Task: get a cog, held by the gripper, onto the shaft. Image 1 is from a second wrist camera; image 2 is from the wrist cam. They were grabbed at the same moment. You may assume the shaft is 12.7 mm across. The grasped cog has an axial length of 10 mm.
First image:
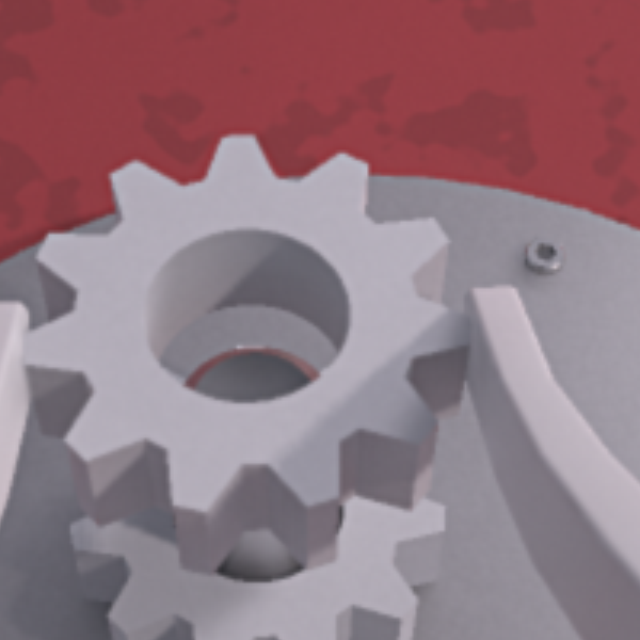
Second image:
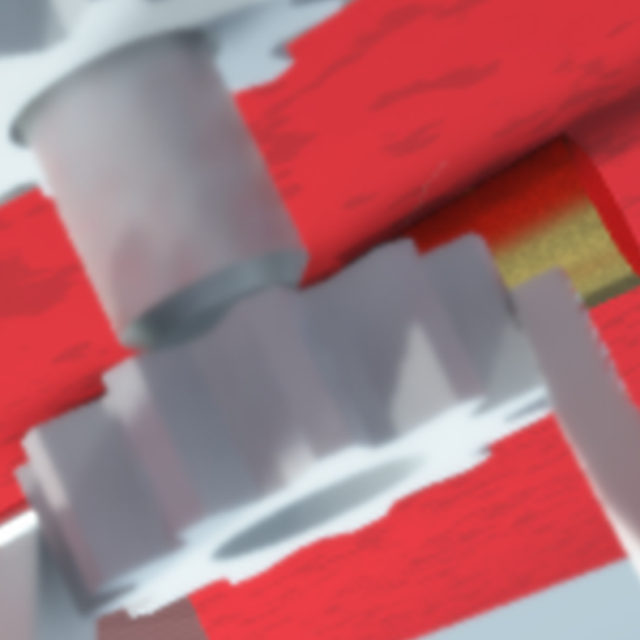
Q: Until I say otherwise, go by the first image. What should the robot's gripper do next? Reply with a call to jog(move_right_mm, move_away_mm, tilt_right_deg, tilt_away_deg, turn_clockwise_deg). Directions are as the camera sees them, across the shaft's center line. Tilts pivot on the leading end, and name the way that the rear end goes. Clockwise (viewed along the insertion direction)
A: jog(0.4, 0.0, 0, 0, 0)
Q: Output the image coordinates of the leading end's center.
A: [249, 386]
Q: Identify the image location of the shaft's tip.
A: [255, 406]
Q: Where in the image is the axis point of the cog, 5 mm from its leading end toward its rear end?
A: [248, 351]
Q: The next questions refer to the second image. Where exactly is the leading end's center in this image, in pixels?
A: [250, 361]
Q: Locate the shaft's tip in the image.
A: [224, 320]
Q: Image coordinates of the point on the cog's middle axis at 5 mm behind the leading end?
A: [285, 434]
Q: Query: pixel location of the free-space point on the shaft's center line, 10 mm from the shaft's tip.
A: [293, 466]
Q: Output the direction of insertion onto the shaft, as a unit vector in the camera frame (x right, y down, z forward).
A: [-0.41, -0.89, 0.20]
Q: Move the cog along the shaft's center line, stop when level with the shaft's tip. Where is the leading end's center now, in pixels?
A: [229, 317]
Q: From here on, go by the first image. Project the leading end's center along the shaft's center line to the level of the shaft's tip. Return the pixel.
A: [250, 406]
